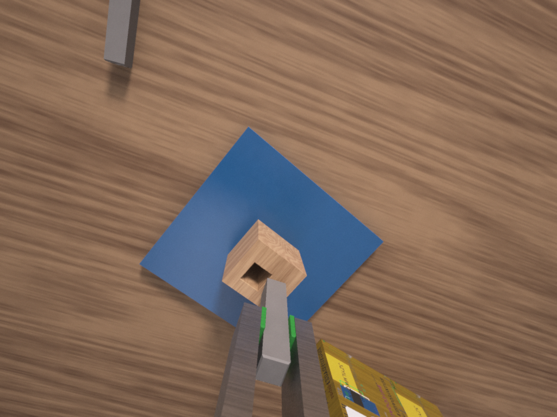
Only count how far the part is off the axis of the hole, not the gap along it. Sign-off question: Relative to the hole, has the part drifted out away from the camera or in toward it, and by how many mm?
Out away from the camera, 7 mm
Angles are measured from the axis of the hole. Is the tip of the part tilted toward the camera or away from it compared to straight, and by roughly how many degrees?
Away from the camera, 4°
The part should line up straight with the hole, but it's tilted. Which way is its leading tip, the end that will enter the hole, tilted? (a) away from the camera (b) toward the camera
a
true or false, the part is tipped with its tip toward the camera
false
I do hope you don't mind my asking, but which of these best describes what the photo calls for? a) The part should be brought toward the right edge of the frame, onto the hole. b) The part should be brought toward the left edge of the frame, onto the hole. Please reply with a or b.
b
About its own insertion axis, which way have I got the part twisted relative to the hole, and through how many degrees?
Counterclockwise, through 21 degrees.
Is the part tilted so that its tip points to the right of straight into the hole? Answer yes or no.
yes
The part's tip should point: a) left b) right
a
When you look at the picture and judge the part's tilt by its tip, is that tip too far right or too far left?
The tip is too far right.
